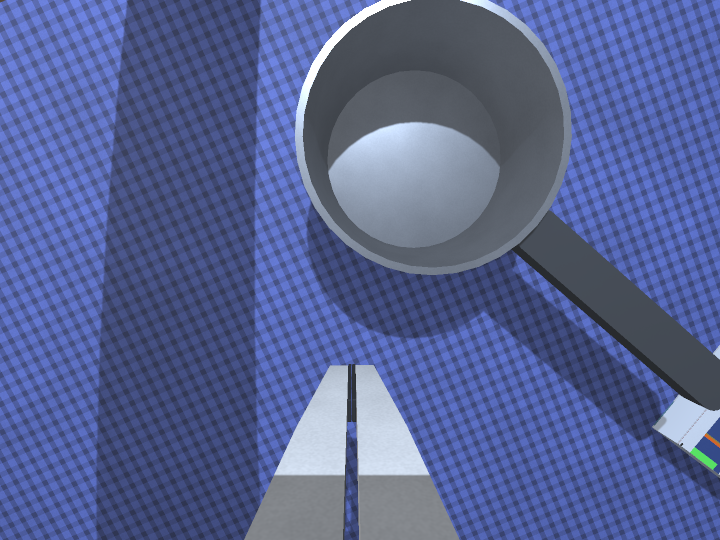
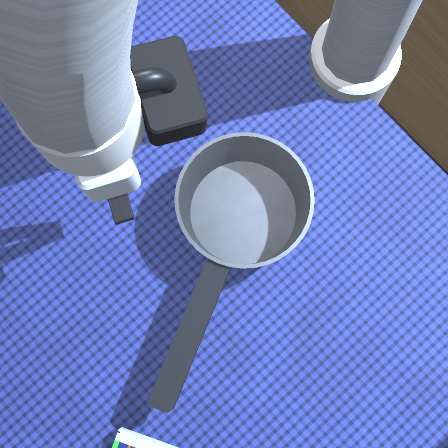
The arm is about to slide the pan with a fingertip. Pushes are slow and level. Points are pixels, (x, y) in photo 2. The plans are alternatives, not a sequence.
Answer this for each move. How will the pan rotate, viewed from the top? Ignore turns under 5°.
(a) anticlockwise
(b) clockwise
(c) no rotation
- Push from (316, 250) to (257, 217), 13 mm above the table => a
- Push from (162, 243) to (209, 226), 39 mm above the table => c
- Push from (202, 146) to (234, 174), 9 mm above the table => b
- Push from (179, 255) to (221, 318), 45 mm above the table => a
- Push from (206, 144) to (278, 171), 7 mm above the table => b
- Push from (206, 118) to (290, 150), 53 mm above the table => b
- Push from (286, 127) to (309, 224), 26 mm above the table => b
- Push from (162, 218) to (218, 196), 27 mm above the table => b
